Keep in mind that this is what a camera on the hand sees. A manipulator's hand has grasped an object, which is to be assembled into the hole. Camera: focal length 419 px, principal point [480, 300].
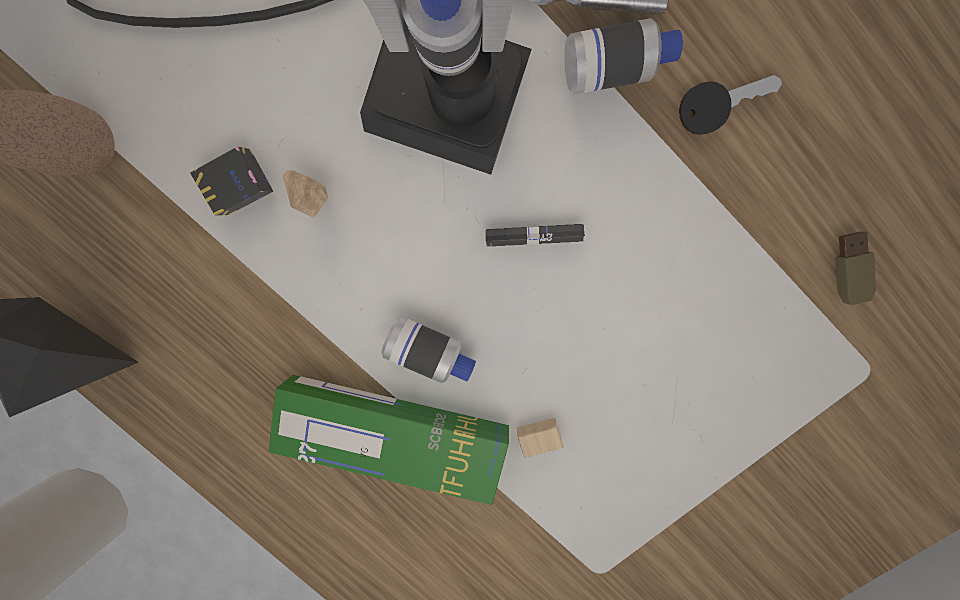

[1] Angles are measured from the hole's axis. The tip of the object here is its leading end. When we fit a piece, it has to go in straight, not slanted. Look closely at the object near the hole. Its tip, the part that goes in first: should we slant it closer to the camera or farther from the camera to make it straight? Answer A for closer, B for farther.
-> A
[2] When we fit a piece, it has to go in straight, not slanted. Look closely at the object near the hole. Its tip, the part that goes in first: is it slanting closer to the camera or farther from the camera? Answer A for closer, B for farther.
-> B
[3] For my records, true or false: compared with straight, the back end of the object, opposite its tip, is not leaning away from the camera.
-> True
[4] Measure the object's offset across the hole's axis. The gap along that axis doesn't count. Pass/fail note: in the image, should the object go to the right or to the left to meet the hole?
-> To the right
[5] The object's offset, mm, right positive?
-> -3.9 mm
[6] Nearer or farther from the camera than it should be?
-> farther
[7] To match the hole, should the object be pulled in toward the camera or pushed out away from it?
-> Pulled in
